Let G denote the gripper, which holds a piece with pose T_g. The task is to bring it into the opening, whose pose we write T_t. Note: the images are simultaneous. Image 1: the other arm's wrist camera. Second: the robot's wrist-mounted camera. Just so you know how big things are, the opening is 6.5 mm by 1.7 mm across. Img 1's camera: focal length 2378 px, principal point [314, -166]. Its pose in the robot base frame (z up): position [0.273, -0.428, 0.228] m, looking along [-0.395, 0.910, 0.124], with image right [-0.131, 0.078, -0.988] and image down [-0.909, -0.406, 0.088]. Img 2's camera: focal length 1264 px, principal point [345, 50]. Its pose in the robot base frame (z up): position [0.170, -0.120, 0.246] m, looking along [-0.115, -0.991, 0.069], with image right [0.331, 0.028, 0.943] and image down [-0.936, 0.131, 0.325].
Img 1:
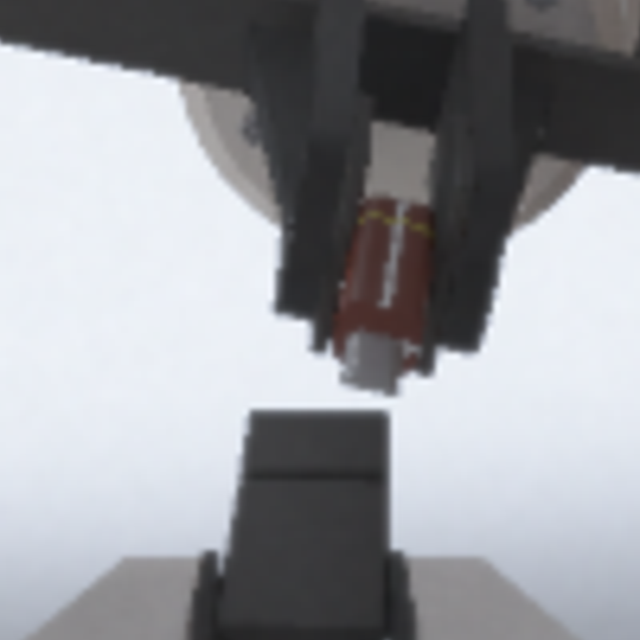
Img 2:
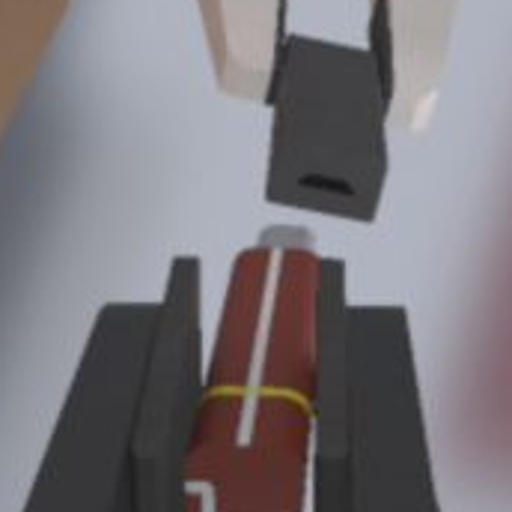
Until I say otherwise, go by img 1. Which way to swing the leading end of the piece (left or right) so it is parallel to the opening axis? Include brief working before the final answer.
Leading end at [369, 387]
30 mm back along its center line: [389, 264]
If it were straight, that would be at [375, 264]
The difference has a component of 13.9 px right
At about 9.39 px/mm, that's 13.9 / 9.39 = 1.5 mm
Its tail end leans asin(1.5 / 30) = 3° that way, so its leading end points left
So: right

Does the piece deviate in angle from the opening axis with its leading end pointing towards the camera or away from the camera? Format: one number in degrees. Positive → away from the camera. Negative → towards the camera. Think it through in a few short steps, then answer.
Leading end at [369, 387]
30 mm back along its center line: [389, 264]
If it were straight, that would be at [375, 264]
The difference has a component of 1.4 px towards the camera
At about 8.83 px/mm, that's 1.4 / 8.83 = 0.2 mm
Its tail end leans asin(0.2 / 30) = 0° that way
So: 0

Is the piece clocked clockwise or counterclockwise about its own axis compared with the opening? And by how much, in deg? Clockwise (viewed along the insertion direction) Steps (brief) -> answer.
Across its leading end, its midline runs from [339, 380] to [398, 393]
Matched to the opening, that would run from [339, 386] to [399, 388]
So it's rolled about 12° counterclockwise
So: counterclockwise, 12 degrees

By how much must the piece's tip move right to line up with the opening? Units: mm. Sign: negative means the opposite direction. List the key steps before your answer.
Leading end at [369, 387], opening at [320, 449]
Gap along the axis ≈ 12.7 mm
Pushed straight in, it lands at [366, 448]
Its miss has a component of 45.9 px right
Scale that way ≈ 11.23 px/mm
Offset = 45.9 / 11.23 = 4.1 mm
So: -4.1

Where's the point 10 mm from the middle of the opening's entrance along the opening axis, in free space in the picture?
[324, 399]

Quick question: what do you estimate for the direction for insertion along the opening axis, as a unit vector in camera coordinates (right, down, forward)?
[-0.05, 0.21, -0.98]

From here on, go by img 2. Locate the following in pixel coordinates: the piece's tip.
[287, 229]

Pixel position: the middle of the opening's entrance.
[326, 183]

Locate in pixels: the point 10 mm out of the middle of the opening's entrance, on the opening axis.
[326, 225]

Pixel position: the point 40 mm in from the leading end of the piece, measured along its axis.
[244, 486]

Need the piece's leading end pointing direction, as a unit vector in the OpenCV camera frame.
[0.03, -0.33, 0.94]

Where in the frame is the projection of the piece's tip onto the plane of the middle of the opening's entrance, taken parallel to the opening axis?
[290, 175]

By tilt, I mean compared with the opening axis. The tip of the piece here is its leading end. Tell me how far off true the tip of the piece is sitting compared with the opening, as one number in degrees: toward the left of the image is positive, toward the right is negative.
-3°

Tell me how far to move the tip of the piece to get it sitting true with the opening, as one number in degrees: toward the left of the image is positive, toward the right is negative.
3°
